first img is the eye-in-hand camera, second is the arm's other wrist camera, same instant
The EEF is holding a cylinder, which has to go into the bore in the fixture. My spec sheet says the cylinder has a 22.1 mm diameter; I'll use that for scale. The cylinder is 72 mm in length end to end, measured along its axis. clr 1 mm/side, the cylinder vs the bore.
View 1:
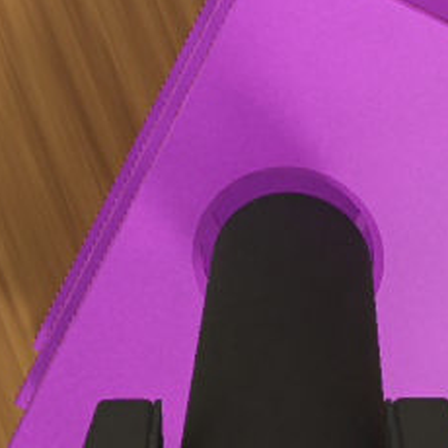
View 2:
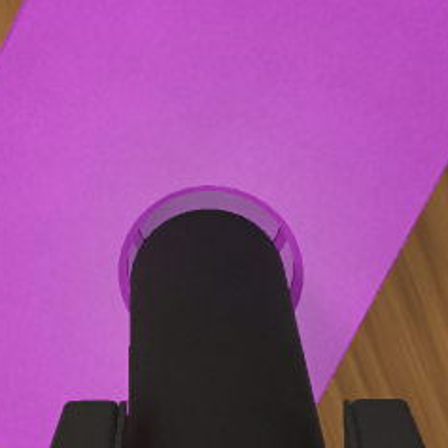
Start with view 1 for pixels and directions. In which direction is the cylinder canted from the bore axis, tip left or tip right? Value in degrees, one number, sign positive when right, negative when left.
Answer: 2.5

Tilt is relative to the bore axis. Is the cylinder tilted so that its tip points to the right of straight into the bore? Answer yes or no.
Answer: yes

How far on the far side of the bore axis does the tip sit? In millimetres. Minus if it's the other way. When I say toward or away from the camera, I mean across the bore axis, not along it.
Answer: 0.1

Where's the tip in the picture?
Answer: (291, 268)

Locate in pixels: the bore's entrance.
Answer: (287, 258)

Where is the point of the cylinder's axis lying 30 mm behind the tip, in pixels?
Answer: (285, 411)

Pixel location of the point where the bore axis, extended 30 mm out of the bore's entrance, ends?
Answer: (292, 396)

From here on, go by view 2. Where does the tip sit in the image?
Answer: (207, 283)

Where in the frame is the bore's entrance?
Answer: (210, 274)

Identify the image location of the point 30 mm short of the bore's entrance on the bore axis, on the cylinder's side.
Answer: (214, 410)

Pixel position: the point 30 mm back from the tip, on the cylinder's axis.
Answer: (222, 424)

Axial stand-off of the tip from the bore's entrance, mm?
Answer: 2.5 mm

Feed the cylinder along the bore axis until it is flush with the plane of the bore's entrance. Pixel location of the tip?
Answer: (207, 273)

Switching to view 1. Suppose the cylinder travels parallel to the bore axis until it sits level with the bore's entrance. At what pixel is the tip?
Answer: (290, 258)
